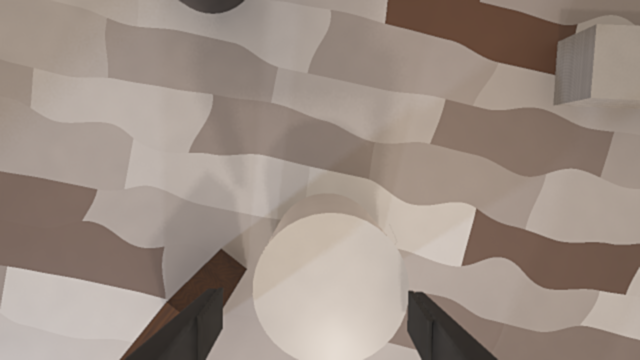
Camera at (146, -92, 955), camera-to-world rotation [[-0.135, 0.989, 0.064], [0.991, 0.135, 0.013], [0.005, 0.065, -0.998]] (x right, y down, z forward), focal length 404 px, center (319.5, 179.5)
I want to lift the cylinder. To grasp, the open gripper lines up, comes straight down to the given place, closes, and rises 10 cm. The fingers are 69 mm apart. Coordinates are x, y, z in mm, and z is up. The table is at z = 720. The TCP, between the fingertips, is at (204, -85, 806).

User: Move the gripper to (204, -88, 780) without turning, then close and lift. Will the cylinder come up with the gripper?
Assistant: No
